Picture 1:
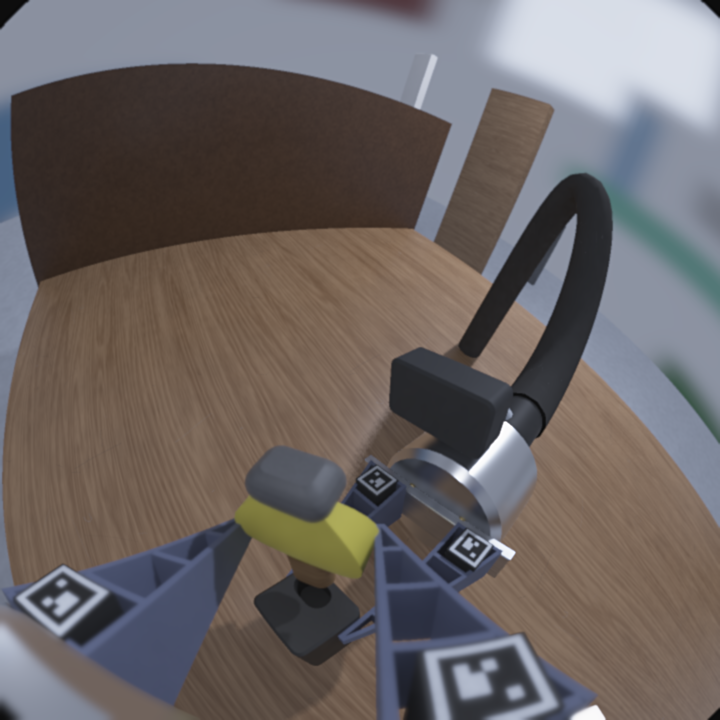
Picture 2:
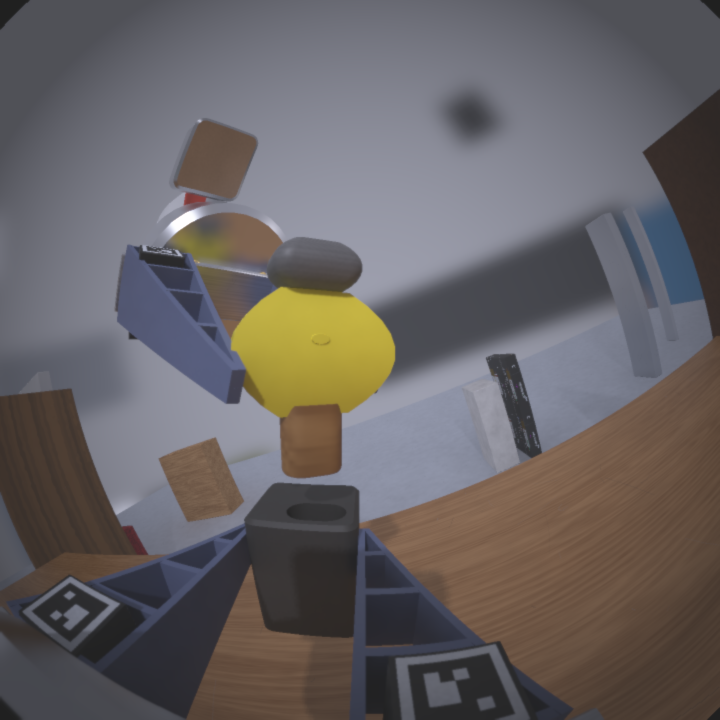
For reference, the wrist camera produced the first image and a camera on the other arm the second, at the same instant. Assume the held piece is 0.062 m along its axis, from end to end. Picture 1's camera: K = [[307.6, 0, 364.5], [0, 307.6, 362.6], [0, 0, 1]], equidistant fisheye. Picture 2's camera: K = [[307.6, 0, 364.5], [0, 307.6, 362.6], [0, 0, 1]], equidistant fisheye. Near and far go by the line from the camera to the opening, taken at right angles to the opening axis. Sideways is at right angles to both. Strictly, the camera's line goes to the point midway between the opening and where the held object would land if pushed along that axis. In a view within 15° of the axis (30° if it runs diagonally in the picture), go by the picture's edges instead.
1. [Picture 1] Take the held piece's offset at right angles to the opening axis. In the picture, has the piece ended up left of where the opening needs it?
No
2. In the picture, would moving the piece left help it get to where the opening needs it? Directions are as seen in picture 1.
Yes
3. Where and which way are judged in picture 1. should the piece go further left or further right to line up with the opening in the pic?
further left
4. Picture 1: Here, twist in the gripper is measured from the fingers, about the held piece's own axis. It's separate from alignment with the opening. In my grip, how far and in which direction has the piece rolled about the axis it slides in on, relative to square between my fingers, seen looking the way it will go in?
19° clockwise
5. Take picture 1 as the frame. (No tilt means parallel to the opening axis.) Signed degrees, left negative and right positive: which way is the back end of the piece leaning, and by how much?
+3°
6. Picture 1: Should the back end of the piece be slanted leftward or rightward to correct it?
It should be slanted leftward.
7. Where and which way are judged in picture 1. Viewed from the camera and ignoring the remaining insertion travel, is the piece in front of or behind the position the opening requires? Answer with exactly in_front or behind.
behind
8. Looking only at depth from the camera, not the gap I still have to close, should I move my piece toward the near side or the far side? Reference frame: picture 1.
Toward the near side.
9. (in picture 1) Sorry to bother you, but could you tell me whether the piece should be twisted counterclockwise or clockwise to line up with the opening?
Clockwise
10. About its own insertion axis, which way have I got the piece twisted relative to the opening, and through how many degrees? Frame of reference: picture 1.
Counterclockwise, through 27 degrees.
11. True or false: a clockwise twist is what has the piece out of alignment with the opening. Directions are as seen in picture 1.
False
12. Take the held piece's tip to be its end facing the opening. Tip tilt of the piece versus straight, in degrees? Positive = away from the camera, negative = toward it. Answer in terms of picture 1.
-2°
